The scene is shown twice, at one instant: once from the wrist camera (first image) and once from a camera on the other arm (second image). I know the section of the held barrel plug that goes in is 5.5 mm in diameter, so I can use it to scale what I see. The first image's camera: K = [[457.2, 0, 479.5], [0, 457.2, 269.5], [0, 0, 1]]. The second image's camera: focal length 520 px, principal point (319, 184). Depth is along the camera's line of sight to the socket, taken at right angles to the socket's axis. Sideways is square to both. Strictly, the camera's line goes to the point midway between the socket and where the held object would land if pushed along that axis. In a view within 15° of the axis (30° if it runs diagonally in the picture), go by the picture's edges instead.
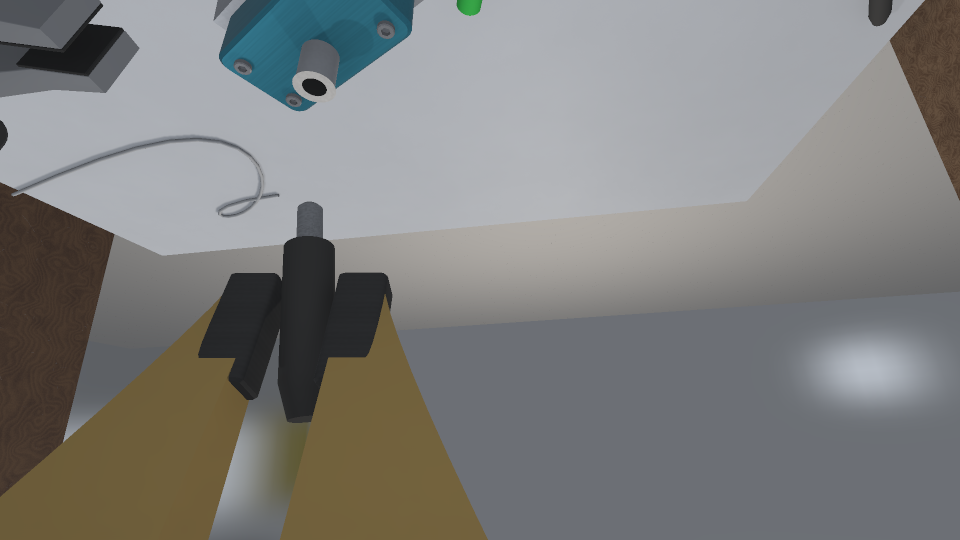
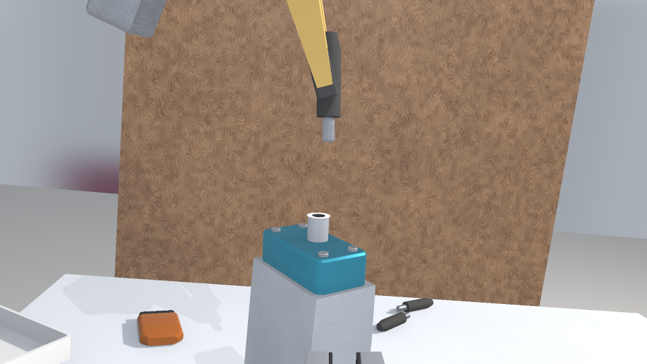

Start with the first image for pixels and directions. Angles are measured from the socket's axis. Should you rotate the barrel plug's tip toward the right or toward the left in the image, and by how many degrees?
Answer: Toward the right, 7°
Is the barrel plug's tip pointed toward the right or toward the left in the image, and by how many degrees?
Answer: Toward the left, 7°
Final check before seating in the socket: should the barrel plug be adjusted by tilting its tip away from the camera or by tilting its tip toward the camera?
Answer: It should be adjusted by tilting its tip 6° toward the camera.
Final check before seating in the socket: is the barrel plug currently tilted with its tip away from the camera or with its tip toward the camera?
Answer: It is tilted with its tip 6° away from the camera.
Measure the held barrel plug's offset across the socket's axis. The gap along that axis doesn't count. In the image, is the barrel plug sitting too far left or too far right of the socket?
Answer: Right
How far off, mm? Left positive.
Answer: -4 mm
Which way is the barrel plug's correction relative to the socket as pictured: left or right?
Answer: Left
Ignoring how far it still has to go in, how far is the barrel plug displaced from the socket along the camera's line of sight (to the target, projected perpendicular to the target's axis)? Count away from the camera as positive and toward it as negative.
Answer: +1 mm
